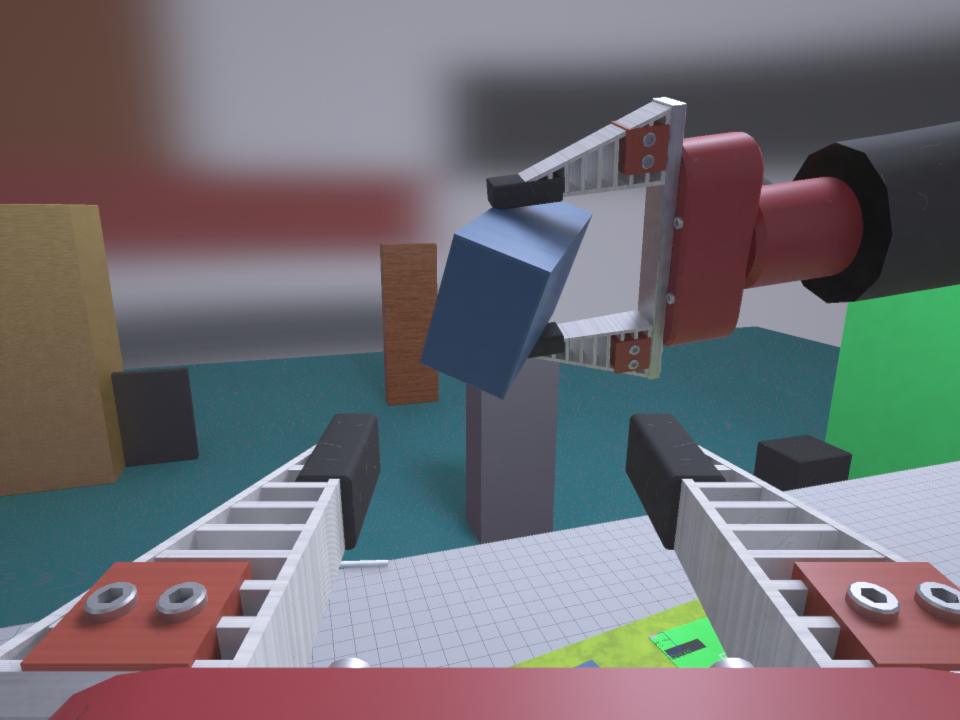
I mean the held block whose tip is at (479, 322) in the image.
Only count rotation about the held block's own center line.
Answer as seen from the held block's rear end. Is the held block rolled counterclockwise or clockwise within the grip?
counterclockwise

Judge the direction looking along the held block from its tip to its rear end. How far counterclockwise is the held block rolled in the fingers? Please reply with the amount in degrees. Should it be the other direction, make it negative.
-19

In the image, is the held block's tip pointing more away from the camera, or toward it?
toward

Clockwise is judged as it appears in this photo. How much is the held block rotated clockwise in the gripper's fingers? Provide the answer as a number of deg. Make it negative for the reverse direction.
19
